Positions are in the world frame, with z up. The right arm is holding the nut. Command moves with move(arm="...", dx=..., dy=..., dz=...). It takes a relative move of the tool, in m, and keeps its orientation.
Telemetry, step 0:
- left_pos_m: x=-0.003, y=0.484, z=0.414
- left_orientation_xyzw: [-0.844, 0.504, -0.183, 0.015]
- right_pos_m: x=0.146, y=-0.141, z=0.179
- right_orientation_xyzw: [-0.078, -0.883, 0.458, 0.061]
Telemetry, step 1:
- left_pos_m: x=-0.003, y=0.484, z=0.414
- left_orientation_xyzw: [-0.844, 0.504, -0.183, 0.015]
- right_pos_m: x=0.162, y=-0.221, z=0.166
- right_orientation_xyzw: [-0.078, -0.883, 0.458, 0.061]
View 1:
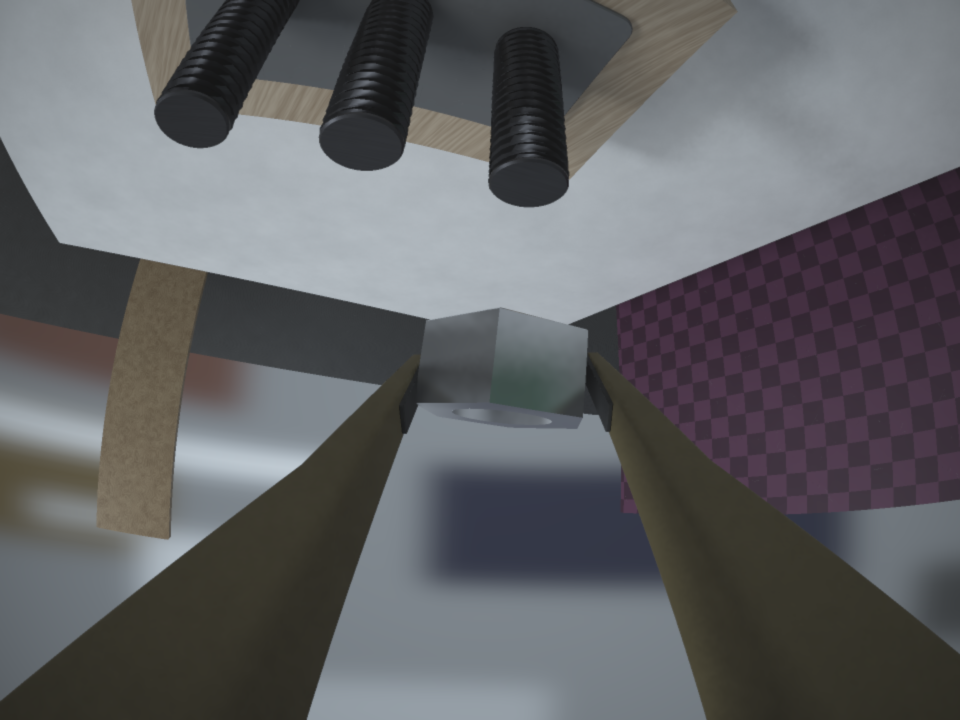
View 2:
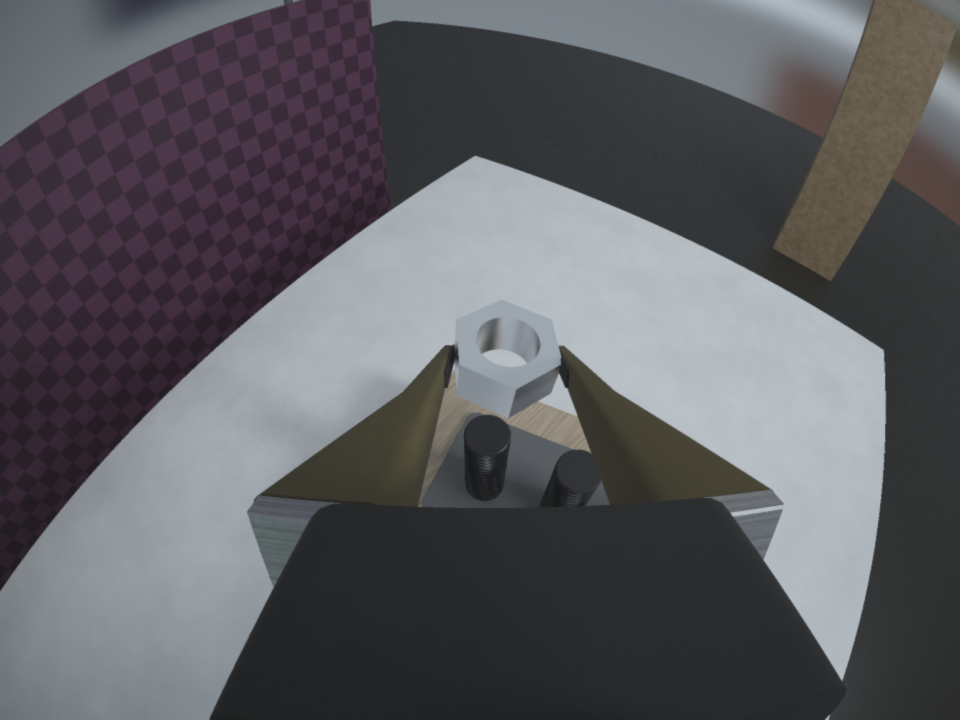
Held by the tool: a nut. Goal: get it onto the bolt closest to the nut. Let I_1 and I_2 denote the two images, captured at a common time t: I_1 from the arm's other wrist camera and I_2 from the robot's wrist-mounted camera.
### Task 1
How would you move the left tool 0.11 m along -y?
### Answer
move(arm="left", dx=0.000, dy=-0.110, dz=0.000)

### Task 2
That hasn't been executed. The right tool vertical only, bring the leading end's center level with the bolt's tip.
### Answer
move(arm="right", dx=0.000, dy=0.000, dz=-0.044)

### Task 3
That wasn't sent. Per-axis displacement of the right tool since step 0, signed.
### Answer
x=0.016, y=-0.080, z=-0.013
